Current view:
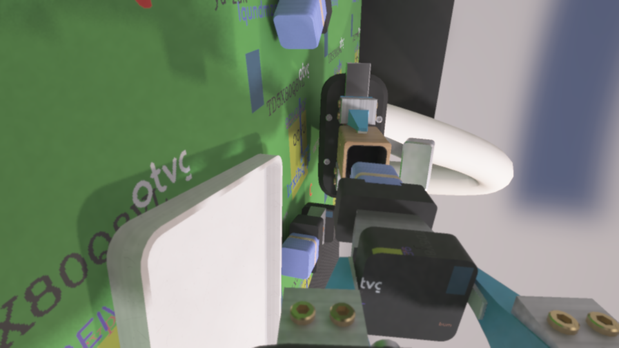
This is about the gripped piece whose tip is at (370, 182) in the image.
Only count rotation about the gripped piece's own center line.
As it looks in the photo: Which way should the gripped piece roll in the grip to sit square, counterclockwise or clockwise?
Counterclockwise
